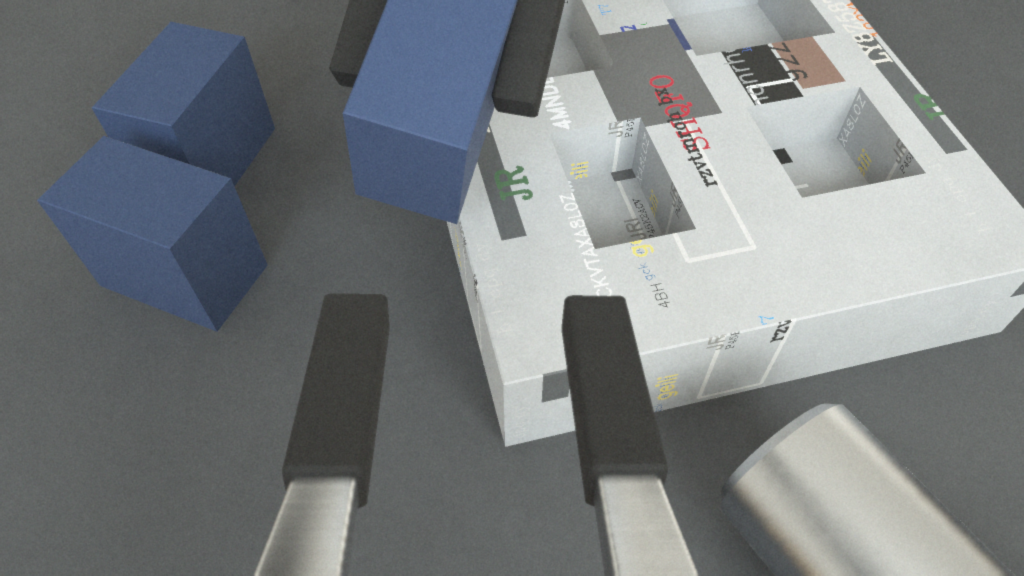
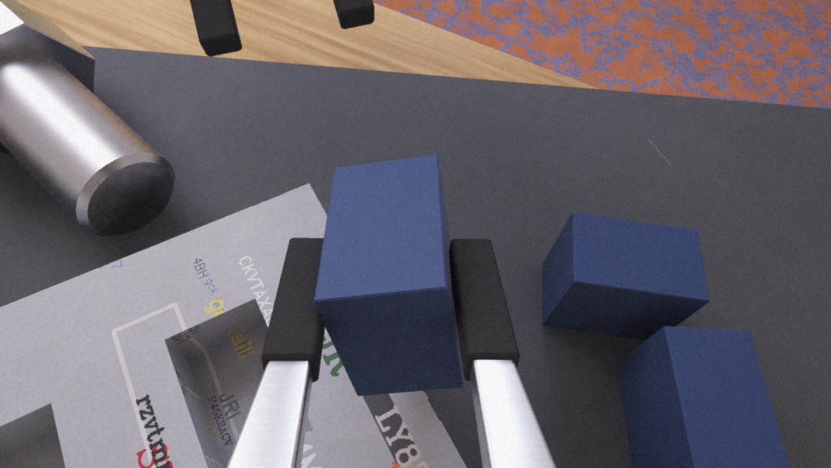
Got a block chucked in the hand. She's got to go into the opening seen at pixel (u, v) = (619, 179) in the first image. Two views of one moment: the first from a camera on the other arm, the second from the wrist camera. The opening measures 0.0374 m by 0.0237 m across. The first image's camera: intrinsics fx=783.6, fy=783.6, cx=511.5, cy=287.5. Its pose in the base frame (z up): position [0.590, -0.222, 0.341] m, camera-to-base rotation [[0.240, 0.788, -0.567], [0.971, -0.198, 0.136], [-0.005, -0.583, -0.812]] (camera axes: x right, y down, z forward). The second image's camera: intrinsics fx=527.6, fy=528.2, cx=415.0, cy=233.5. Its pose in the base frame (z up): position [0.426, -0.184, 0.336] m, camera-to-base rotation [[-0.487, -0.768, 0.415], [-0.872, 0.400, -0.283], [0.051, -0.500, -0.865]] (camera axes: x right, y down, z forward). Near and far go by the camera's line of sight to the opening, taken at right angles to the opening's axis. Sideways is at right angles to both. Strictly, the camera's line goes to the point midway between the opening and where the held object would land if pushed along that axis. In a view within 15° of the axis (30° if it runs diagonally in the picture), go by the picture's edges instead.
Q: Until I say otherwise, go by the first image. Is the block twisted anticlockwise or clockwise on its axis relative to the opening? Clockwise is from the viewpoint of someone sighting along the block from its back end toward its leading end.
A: Clockwise
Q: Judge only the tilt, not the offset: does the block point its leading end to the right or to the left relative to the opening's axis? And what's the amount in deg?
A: 8° left
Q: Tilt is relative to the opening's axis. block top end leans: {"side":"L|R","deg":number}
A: {"side":"R","deg":8}
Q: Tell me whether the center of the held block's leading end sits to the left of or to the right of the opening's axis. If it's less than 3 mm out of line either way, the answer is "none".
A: Left
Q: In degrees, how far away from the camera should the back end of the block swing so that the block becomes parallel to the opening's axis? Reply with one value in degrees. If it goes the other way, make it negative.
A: 17
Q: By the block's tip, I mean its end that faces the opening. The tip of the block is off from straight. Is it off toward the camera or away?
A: away
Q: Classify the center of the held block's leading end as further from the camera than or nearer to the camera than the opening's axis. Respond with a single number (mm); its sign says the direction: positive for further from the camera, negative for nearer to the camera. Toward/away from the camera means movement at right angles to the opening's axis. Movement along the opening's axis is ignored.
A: -1.2
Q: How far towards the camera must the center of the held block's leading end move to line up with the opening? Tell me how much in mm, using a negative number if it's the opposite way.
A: -1.2
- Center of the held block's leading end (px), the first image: (431, 138)
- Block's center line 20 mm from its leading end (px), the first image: (433, 88)
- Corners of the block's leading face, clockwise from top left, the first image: (407, 57), (501, 86), (457, 225), (355, 194)
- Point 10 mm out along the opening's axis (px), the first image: (623, 148)
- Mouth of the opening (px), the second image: (236, 383)
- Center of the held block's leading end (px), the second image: (410, 321)
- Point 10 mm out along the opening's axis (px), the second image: (225, 371)
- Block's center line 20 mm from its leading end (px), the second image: (395, 265)
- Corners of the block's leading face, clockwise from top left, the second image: (367, 267), (453, 258), (463, 388), (357, 396)
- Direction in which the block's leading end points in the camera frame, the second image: [0.15, 0.69, 0.70]
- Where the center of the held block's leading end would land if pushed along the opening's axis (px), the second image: (407, 339)
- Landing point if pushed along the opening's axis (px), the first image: (436, 180)
